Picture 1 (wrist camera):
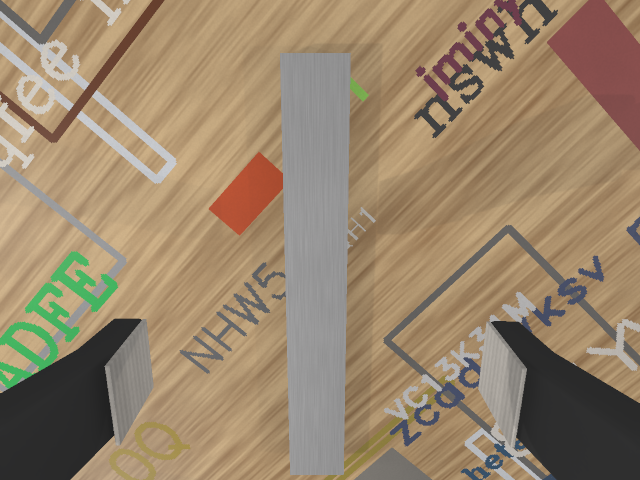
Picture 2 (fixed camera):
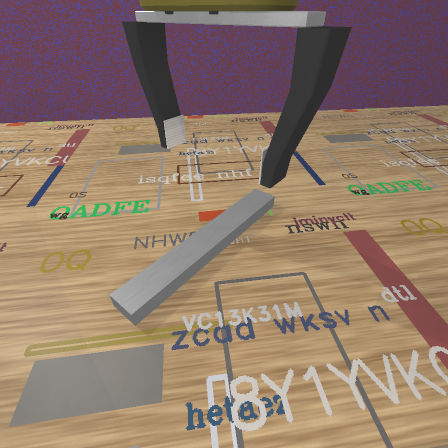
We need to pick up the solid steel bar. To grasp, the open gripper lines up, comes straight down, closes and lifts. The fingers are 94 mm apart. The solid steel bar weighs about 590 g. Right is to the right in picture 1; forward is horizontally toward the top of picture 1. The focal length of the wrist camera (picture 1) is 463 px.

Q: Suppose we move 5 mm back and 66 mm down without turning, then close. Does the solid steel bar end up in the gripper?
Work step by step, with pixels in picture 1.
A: Open fingertips: (205, 281) and (428, 283)
Their height above the table: 21 mm
Way in: clear.
Between the pads: nothing. They close 7 mm short of it.
Answer: No

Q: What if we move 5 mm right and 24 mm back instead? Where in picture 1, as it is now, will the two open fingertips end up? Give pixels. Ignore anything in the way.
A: (175, 423) and (490, 425)

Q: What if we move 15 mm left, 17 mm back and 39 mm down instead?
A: (152, 340) and (403, 342)

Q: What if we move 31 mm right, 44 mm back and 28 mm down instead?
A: (273, 419) and (528, 421)

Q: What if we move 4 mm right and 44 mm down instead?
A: (202, 292) and (453, 294)
